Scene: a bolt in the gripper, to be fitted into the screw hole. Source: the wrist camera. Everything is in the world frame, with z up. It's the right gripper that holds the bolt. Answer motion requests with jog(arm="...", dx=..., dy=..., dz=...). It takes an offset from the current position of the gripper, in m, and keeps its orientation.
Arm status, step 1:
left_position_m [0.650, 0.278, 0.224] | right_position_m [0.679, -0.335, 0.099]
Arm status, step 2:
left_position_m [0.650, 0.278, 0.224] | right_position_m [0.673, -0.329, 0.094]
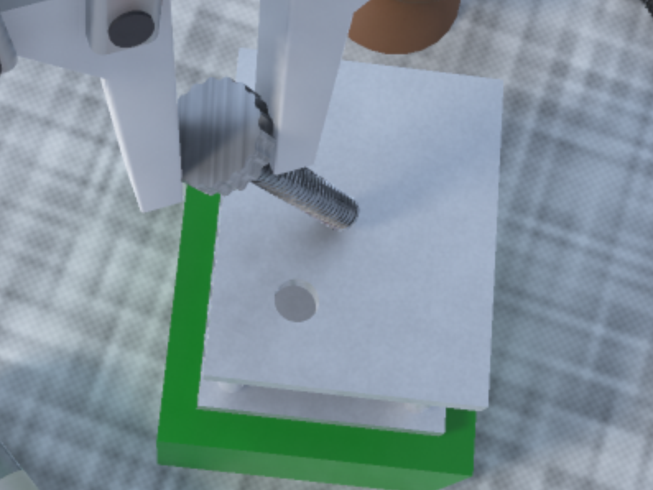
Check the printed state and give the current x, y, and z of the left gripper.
[0.650, 0.278, 0.224]

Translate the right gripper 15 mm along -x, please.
jog(arm="right", dx=-0.015, dy=0.000, dz=0.000)
